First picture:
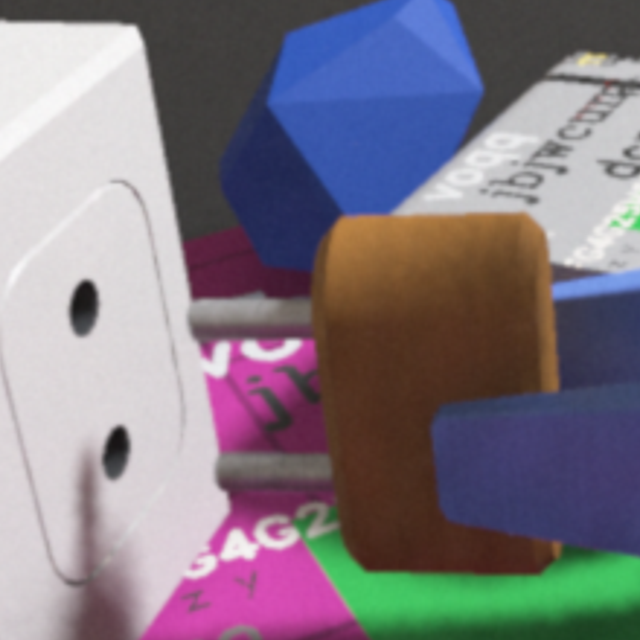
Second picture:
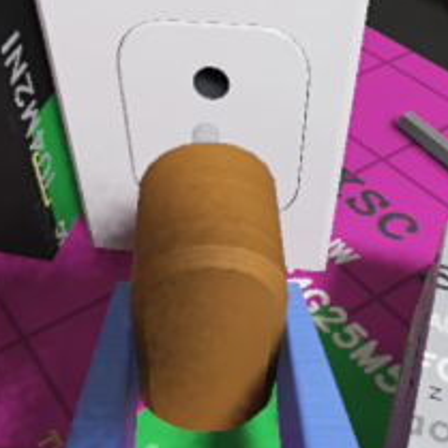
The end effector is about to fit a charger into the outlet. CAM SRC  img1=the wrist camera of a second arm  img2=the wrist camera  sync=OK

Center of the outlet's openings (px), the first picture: [100, 382]
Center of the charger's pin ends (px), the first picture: [204, 398]
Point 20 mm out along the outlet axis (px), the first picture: [265, 402]
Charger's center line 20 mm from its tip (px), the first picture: [386, 398]
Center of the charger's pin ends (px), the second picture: [204, 179]
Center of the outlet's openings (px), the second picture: [212, 130]
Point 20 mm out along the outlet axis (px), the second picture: [191, 205]
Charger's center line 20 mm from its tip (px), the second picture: [206, 266]
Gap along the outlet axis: 12.3 mm
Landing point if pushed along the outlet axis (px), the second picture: [216, 135]
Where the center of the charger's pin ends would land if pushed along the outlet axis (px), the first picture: [106, 386]
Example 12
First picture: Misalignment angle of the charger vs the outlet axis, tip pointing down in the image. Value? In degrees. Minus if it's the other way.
7
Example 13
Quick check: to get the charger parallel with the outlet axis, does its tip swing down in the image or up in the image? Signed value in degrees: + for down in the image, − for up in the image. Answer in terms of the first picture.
-7
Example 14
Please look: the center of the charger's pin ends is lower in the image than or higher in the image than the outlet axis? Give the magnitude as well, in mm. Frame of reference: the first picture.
0.4 mm lower
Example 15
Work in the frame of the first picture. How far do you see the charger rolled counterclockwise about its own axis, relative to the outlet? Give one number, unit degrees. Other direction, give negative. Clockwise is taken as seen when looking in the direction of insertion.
-2
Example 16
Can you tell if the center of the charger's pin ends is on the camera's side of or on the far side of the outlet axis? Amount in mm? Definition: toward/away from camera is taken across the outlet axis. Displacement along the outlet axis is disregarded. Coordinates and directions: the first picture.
1.2 mm to the far side
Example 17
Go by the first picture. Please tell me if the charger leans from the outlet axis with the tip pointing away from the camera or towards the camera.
Towards
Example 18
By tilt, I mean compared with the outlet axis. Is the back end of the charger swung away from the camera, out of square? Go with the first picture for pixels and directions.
Yes
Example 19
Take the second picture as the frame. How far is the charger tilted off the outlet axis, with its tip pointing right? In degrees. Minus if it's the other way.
-11
